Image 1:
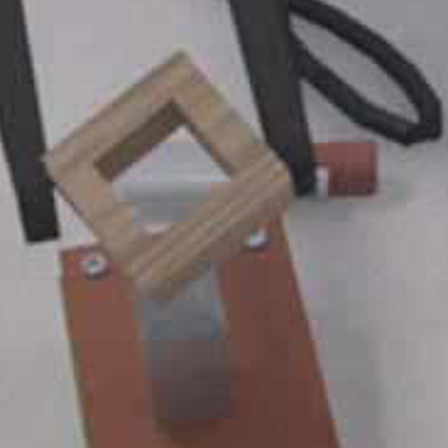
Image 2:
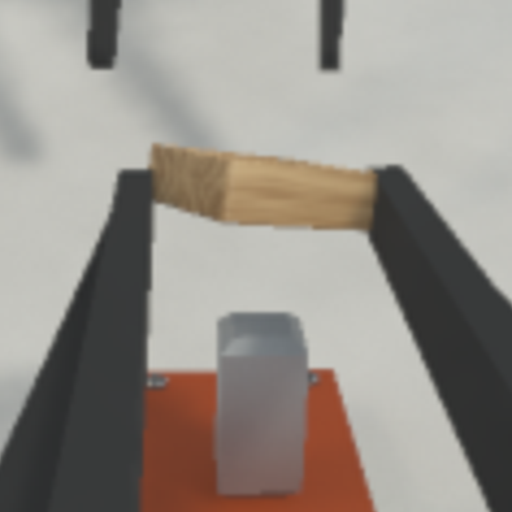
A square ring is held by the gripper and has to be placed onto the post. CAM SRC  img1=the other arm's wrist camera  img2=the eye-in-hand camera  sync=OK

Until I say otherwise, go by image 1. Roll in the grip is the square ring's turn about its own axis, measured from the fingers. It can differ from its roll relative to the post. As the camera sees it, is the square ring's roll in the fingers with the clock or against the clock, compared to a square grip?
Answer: against the clock
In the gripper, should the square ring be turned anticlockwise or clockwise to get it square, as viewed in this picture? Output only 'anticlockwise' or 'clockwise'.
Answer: clockwise
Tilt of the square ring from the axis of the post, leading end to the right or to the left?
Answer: right
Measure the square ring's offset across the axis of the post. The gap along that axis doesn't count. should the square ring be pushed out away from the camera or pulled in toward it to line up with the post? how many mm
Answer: pulled in toward the camera, 2.8 mm
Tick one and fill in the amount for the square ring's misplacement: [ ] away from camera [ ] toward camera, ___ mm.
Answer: Away from camera, 2.8 mm
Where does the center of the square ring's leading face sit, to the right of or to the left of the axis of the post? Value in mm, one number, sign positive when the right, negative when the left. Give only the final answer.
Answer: 1.4
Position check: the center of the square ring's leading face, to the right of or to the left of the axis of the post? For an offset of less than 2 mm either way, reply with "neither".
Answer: neither
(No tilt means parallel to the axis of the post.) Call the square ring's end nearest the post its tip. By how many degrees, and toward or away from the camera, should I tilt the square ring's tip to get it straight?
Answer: 15 degrees, toward the camera.
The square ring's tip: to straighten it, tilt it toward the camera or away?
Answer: Toward, by 15°.
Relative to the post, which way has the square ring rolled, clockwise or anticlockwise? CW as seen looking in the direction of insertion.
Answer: anticlockwise
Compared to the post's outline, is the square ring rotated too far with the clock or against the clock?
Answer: against
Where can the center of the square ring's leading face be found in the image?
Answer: (174, 193)
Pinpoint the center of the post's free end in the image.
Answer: (176, 293)
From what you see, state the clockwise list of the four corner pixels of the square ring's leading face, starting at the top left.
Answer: (52, 185), (189, 77), (298, 201), (158, 313)
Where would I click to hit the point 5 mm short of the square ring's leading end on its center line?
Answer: (167, 177)
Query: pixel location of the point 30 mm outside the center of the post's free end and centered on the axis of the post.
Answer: (157, 147)
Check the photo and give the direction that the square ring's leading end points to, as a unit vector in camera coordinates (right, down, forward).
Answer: [0.12, 0.21, 0.97]
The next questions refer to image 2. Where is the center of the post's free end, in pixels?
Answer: (261, 324)
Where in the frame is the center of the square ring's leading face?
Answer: (254, 216)
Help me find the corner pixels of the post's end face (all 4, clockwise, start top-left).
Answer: (231, 312), (287, 311), (293, 336), (234, 337)
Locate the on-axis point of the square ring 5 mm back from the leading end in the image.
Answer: (259, 179)
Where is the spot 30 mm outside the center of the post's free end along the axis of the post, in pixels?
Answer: (266, 125)
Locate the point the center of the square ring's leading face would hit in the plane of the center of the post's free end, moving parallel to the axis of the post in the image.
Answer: (252, 332)
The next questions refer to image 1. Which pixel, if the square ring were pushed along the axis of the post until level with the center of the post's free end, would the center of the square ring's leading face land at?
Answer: (184, 276)
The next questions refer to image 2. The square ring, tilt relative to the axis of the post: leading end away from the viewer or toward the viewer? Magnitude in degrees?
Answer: 15° toward
